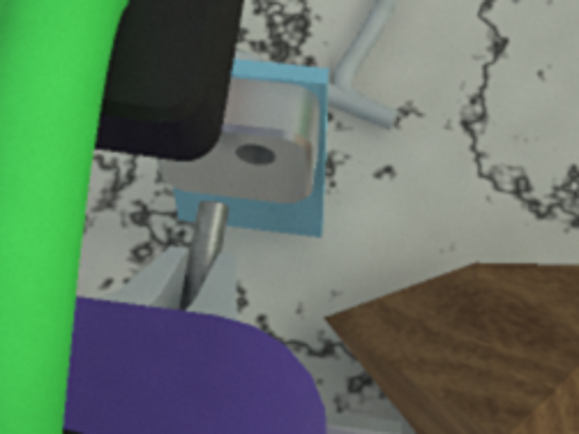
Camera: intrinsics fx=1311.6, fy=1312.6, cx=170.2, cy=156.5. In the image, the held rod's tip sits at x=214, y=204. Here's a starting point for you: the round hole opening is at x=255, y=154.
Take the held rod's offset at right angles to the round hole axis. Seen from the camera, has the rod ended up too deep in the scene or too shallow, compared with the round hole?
Too deep

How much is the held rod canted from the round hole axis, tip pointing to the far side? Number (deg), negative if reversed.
-14.9

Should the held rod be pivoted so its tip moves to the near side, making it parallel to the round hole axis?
no

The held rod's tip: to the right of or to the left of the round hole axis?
left

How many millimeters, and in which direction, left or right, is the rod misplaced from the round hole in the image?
7.5 mm, left

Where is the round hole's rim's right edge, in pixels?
x=275, y=158

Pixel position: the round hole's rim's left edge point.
x=235, y=151

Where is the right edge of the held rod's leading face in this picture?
x=229, y=207

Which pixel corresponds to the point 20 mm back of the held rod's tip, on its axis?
x=198, y=286

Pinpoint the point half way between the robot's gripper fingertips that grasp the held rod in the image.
x=202, y=273

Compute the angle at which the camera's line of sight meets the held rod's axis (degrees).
78.1°

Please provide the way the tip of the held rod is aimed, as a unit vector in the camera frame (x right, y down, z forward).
[0.19, -0.95, 0.24]

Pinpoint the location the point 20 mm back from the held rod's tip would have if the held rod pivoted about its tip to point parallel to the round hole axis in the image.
x=200, y=280

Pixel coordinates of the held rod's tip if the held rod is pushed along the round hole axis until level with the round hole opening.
x=220, y=169
